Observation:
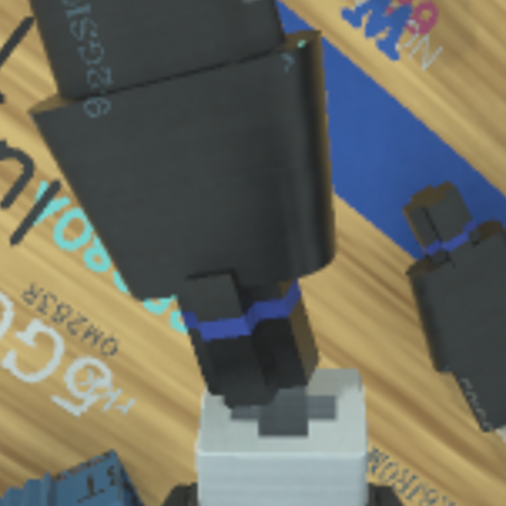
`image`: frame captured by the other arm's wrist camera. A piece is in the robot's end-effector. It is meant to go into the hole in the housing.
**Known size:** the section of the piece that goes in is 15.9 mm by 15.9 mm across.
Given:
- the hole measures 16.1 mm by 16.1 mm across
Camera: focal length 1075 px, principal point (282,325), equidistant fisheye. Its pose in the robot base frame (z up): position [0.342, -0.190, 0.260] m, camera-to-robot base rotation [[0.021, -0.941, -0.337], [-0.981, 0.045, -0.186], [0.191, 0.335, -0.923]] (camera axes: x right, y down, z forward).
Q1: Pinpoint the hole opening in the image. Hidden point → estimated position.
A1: (283,407)
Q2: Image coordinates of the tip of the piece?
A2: (265,379)
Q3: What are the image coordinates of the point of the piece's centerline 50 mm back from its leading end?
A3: (164,56)
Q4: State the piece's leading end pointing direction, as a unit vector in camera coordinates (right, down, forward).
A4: [0.27, 0.88, 0.39]
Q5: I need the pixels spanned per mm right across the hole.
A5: 6.7
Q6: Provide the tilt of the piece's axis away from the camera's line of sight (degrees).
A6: 64 deg
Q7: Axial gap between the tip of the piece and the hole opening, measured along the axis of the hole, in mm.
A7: 4.4 mm
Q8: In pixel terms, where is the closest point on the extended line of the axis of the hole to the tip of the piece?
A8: (283,382)
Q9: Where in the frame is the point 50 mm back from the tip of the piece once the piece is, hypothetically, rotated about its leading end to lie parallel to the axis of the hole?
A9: (262,47)
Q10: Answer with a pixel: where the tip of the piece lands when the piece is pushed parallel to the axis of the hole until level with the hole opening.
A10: (265,404)
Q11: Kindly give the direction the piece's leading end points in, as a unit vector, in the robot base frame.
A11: [-0.96, -0.29, -0.02]
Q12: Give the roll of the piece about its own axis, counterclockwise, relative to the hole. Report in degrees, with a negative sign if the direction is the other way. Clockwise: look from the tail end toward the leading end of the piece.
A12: -15
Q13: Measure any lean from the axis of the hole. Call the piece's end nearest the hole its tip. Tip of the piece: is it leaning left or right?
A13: Right.
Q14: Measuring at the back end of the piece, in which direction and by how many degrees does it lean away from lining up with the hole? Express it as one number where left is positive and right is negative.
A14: +15°
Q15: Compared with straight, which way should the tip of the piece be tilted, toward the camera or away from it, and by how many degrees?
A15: Away from the camera, 4°
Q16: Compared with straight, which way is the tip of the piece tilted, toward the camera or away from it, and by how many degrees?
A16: Toward the camera, 4°
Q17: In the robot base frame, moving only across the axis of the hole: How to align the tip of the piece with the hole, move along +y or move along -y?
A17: -y
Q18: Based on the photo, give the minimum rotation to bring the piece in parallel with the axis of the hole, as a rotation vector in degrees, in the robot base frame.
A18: [2, -7, -14]
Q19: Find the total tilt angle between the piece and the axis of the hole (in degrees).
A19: 16 deg
